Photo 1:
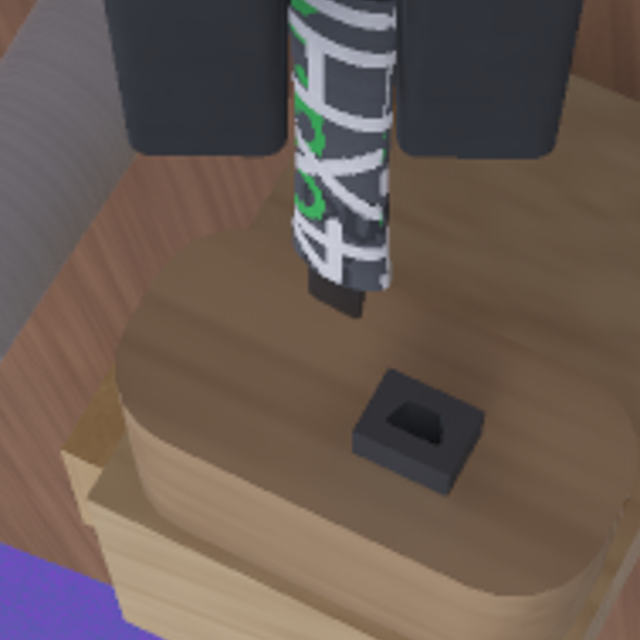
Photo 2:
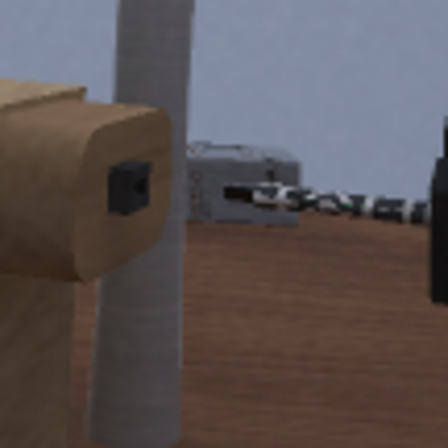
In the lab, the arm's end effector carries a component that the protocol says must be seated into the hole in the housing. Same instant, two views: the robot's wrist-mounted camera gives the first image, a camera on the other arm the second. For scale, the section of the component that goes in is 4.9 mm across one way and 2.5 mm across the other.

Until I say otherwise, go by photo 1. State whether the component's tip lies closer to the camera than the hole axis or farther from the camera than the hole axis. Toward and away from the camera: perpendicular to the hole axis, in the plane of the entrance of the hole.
farther

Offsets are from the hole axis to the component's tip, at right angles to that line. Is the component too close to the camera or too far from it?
Too far

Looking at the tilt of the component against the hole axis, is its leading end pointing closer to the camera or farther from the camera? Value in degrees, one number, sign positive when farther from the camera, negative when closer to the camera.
0

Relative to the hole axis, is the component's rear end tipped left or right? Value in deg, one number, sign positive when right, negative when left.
0

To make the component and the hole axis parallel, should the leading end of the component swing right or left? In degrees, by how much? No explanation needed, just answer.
0 degrees
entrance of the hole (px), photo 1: [419, 421]
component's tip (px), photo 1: [341, 299]
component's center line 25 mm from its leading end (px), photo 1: [343, 69]
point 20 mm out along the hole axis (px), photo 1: [432, 281]
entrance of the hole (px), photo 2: [140, 188]
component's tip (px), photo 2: [227, 191]
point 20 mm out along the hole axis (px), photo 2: [266, 202]
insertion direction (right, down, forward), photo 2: [-0.95, -0.04, 0.31]
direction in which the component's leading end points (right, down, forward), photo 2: [-0.95, -0.05, 0.31]
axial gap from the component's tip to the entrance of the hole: 12 mm
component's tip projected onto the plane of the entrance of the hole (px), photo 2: [155, 183]
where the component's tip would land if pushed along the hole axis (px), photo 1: [340, 380]

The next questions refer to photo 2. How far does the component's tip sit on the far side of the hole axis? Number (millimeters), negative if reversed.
8

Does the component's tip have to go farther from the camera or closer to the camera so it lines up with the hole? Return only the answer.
closer
